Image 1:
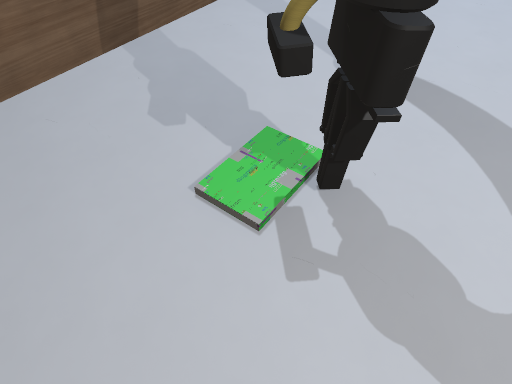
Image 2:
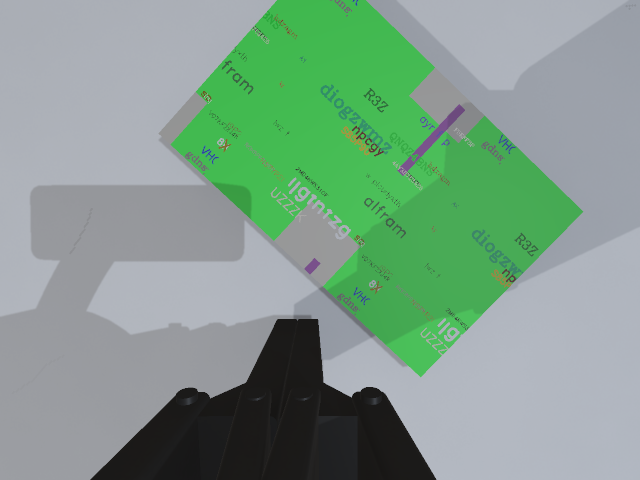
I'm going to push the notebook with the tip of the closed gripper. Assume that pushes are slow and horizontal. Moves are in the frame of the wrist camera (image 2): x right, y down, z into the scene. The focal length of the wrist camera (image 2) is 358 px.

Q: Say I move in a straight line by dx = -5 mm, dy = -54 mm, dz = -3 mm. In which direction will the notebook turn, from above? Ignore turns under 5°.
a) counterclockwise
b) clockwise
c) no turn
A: b

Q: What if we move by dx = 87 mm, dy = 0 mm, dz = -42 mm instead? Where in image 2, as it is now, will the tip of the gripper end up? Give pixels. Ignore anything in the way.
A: (619, 394)
